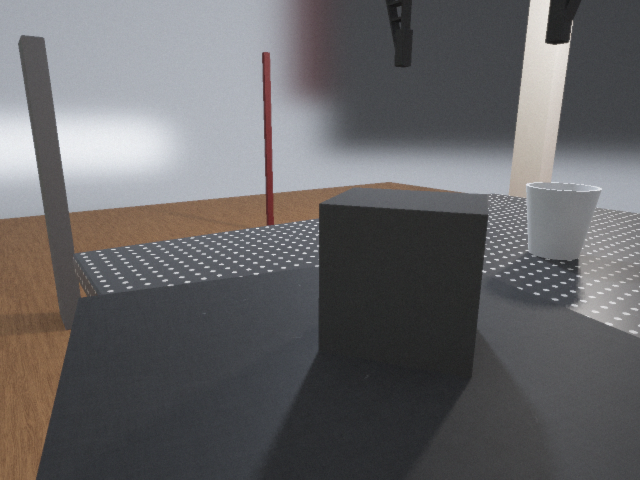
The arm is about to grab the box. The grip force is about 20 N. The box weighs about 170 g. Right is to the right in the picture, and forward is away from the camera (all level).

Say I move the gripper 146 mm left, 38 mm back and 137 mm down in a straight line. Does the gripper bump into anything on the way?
No.
